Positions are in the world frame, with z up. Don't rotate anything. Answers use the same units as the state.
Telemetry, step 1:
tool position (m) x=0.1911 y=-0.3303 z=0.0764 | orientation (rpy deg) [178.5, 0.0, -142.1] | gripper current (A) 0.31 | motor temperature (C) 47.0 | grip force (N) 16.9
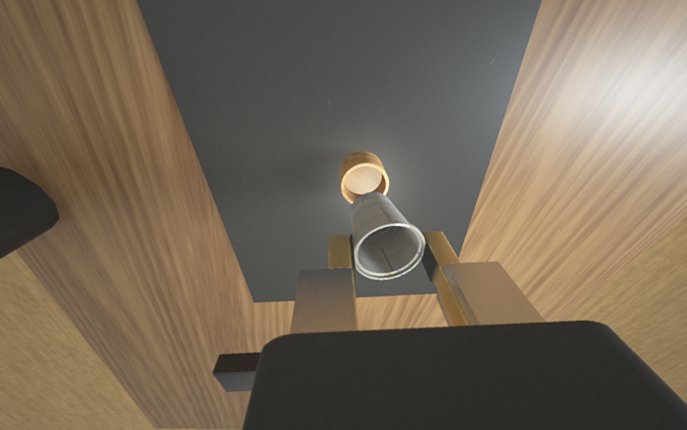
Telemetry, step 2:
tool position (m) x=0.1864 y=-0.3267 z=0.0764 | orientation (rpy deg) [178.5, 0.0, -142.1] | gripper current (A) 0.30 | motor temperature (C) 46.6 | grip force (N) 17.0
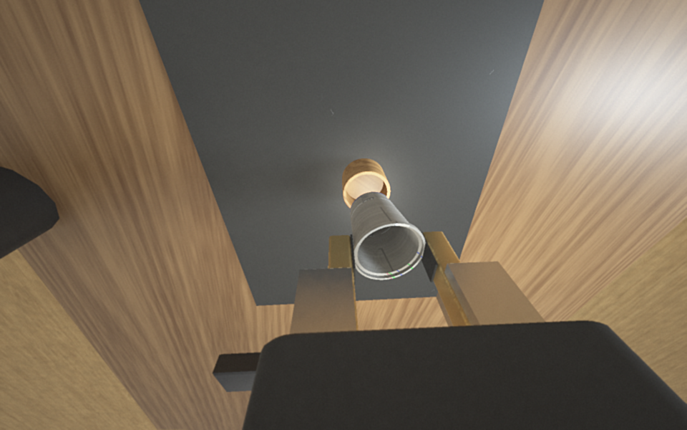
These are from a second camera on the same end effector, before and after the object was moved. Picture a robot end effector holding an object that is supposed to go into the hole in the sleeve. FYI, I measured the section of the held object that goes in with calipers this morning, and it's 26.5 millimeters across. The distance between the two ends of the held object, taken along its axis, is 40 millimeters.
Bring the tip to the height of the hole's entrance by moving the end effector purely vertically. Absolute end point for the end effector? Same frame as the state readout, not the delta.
x=0.1864 y=-0.3267 z=0.0548
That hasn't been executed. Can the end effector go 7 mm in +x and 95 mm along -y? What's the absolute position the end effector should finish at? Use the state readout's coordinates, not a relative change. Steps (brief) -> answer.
Now at x=0.1864 y=-0.3267 z=0.0764
Move by x=0.0070 y=-0.0950 z=0.0000
x: 0.1864 + 0.0070 = 0.1934
y: -0.3267 - 0.0950 = -0.4217
z: 0.0764 + 0.0000 = 0.0764
So: x=0.1934 y=-0.4217 z=0.0764
